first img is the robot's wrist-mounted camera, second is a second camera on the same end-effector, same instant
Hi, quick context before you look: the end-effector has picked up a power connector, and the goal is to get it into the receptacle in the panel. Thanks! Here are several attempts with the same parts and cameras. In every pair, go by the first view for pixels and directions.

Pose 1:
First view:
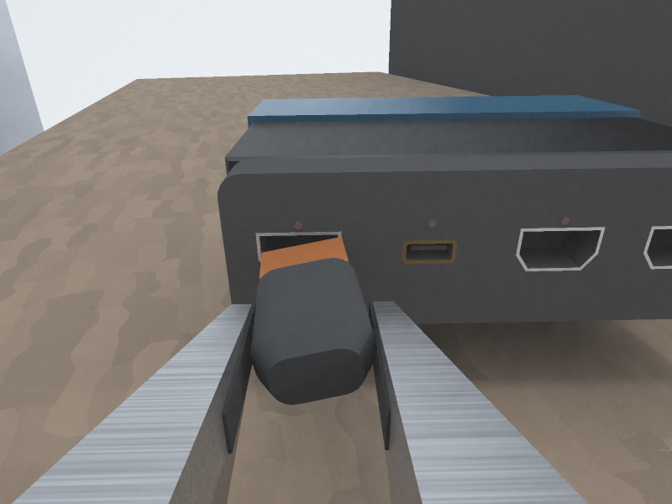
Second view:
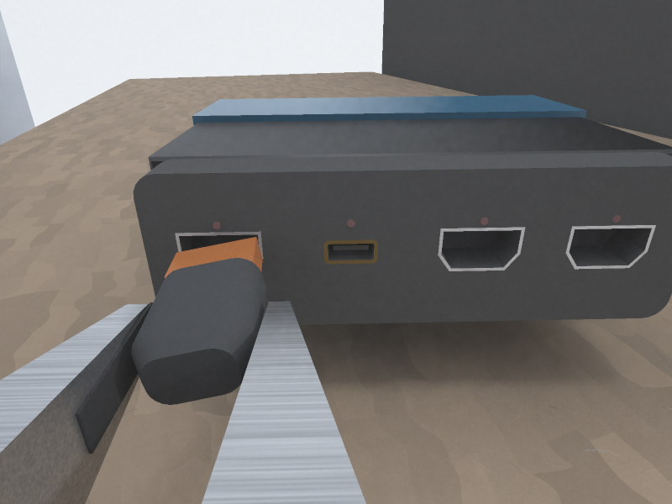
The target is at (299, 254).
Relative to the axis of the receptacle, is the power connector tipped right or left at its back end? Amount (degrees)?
Right, 5°

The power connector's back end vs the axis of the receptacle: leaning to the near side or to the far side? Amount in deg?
Near side, 1°

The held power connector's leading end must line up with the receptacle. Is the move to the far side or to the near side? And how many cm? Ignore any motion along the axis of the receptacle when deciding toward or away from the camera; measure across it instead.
Far side, 0.12 cm

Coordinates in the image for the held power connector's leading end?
(305, 262)

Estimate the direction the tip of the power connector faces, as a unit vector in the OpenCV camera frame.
[-0.10, -0.44, 0.89]

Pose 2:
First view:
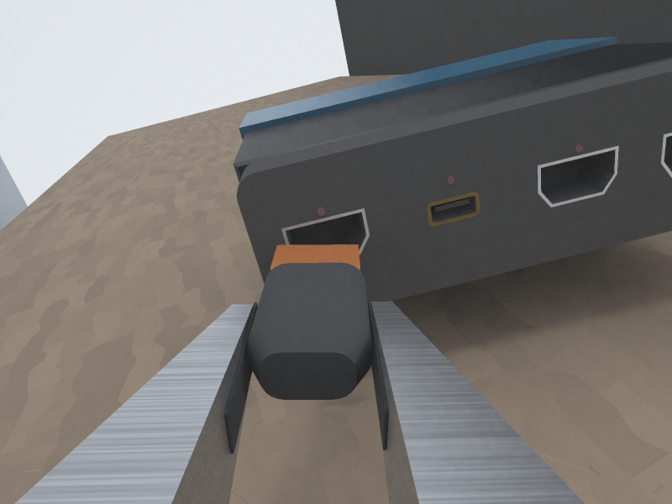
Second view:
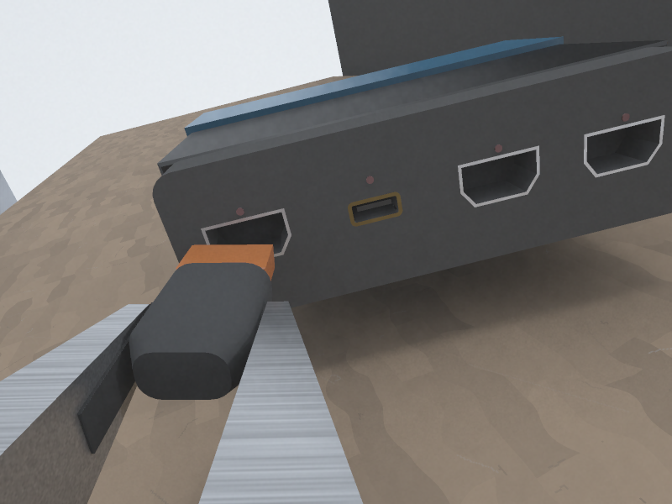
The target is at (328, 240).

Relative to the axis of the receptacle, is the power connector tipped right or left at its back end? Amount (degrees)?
Left, 7°

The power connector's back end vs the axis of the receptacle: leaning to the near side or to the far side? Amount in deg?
0°

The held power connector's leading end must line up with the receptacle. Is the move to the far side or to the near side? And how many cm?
Near side, 0.22 cm

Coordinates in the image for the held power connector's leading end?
(318, 263)

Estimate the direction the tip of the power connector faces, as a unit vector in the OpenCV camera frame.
[0.00, -0.43, 0.90]

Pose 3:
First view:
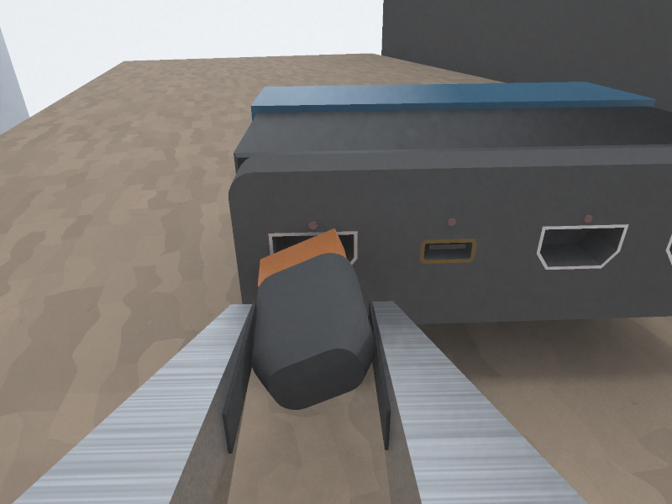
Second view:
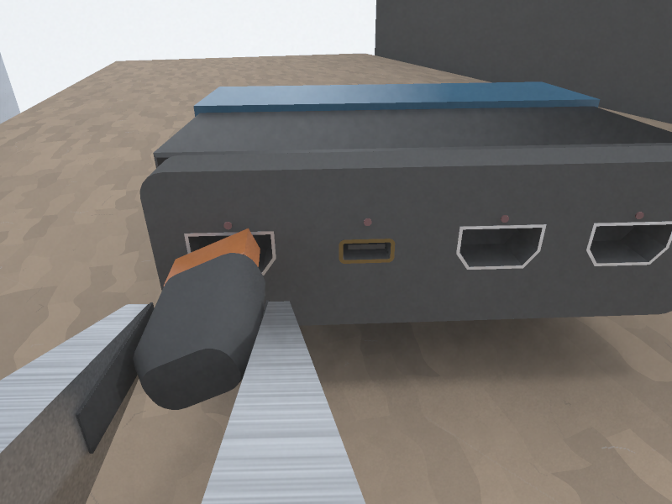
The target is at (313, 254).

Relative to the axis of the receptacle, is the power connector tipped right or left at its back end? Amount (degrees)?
Right, 4°

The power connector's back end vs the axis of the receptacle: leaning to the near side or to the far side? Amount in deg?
Near side, 1°

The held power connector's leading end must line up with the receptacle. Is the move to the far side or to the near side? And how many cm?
Near side, 0.02 cm

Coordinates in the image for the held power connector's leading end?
(305, 260)

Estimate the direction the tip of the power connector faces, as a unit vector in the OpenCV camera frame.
[-0.10, -0.46, 0.88]

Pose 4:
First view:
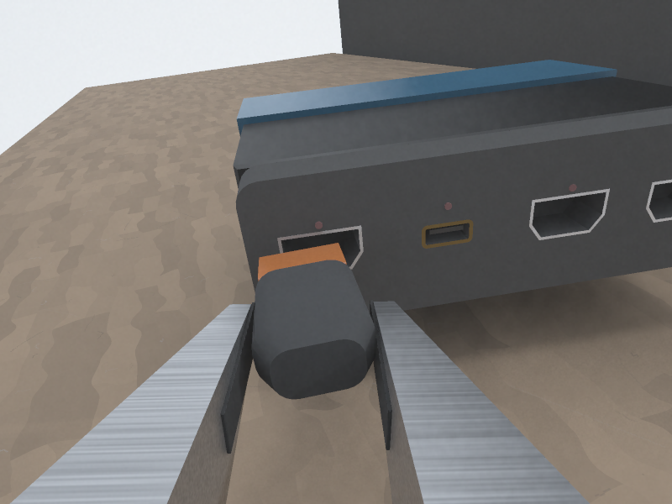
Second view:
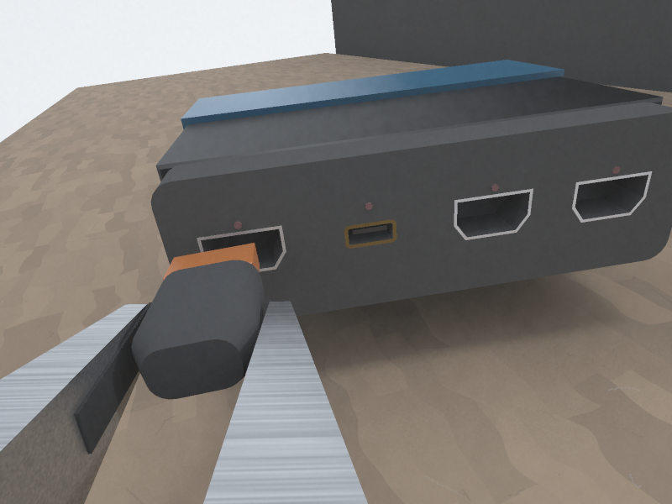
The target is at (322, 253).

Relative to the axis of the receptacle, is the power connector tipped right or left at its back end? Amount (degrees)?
Right, 1°

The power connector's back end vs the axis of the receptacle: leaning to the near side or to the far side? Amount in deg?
Near side, 6°

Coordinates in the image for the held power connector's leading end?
(302, 268)

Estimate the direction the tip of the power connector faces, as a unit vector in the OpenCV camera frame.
[-0.14, -0.37, 0.92]

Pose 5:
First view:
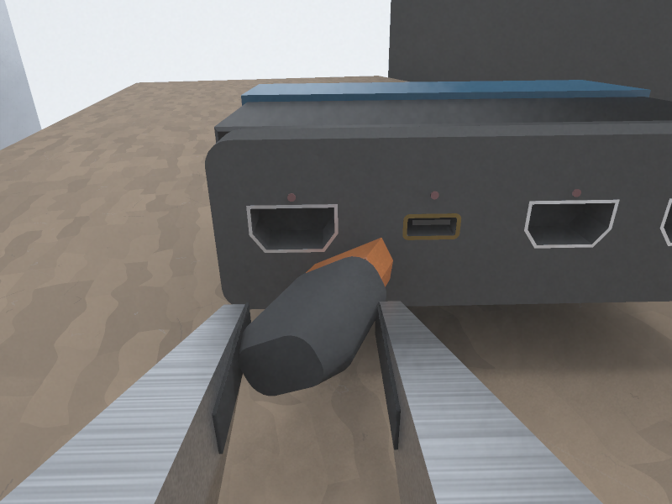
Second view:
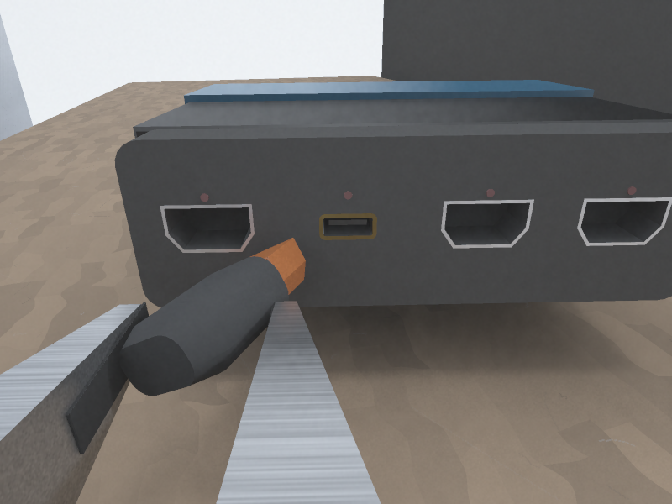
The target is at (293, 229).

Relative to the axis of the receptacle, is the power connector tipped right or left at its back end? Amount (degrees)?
Left, 22°

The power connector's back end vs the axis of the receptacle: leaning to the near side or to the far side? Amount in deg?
Near side, 2°

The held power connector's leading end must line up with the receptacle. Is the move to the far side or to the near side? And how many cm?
Near side, 0.90 cm

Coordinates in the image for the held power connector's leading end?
(356, 269)

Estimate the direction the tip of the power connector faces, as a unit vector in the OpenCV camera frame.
[0.35, -0.36, 0.86]
